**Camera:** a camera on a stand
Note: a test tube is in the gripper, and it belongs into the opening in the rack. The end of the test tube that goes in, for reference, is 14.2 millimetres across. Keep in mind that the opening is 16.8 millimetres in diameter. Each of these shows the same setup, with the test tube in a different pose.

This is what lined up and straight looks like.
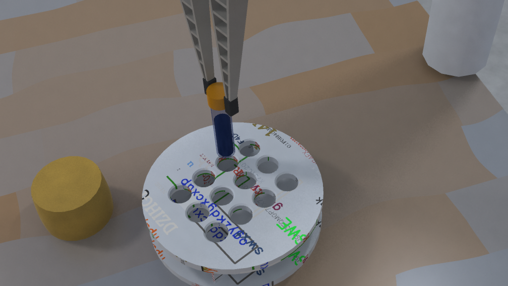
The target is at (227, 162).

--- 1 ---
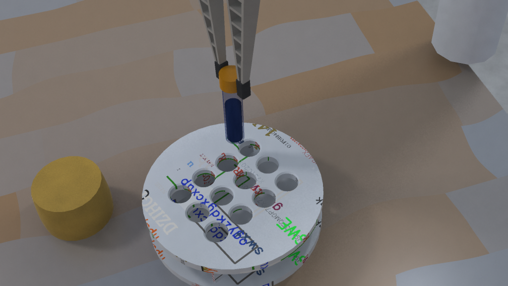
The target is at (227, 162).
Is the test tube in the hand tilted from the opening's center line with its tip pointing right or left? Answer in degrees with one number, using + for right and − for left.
-2
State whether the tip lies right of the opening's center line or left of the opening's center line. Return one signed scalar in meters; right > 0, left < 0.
0.0080
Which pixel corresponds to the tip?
(235, 138)
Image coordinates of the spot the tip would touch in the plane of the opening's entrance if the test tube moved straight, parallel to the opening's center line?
(236, 155)

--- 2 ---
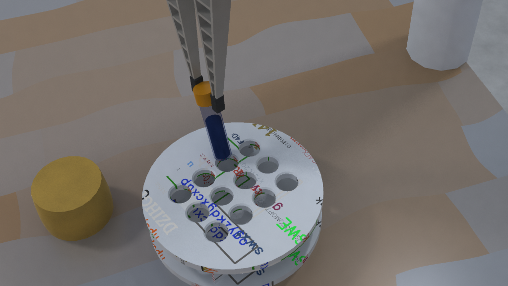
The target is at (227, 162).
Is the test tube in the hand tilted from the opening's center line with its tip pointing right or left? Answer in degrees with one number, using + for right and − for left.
6
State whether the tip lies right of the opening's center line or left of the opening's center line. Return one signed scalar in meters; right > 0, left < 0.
-0.0026
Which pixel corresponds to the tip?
(223, 155)
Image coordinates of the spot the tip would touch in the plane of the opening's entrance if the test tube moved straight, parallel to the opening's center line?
(223, 156)

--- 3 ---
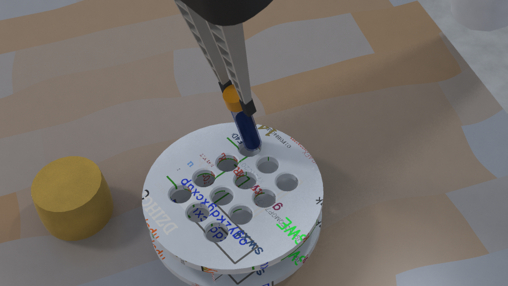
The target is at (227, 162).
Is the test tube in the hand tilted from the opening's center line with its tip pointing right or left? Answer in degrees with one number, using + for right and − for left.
10
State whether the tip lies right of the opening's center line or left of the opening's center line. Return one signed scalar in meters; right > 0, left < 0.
0.0214
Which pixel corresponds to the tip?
(253, 144)
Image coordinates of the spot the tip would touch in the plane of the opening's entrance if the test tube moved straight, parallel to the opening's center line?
(253, 147)

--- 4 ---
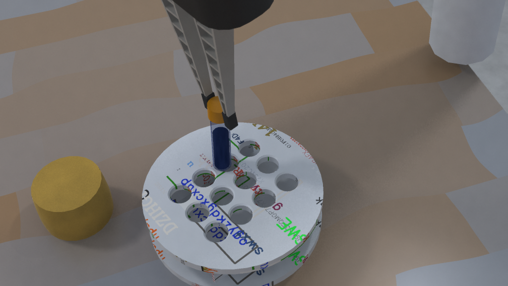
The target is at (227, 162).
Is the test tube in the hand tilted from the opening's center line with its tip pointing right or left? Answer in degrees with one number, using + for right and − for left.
-3
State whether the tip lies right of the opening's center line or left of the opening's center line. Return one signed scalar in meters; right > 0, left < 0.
-0.0041
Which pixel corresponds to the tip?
(222, 164)
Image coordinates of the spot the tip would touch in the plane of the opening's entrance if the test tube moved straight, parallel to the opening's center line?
(222, 165)

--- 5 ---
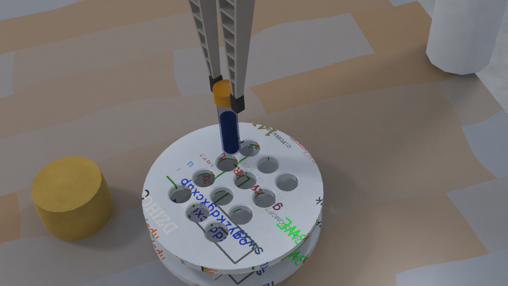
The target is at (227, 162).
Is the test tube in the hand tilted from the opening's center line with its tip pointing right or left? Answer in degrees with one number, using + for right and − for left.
0
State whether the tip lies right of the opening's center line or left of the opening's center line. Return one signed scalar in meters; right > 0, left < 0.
0.0044
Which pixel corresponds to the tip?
(231, 149)
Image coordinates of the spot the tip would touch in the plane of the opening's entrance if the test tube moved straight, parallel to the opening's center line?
(232, 158)

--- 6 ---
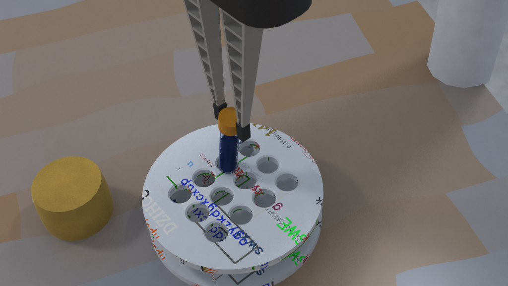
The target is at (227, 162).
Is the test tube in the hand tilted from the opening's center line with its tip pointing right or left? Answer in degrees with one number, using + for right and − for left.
-5
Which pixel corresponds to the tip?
(227, 166)
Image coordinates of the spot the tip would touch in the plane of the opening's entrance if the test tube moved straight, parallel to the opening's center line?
(227, 167)

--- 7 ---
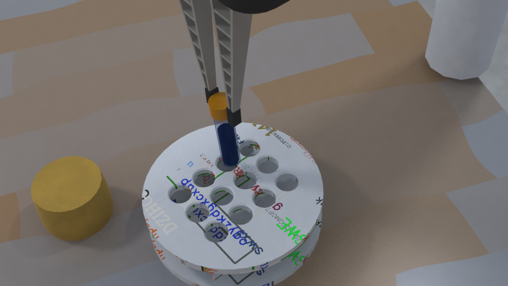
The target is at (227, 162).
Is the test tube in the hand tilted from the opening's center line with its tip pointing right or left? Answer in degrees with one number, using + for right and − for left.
2
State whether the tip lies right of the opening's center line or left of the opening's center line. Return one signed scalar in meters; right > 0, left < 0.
0.0032
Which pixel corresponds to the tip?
(231, 160)
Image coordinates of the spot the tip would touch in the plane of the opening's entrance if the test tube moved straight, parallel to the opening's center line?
(232, 169)
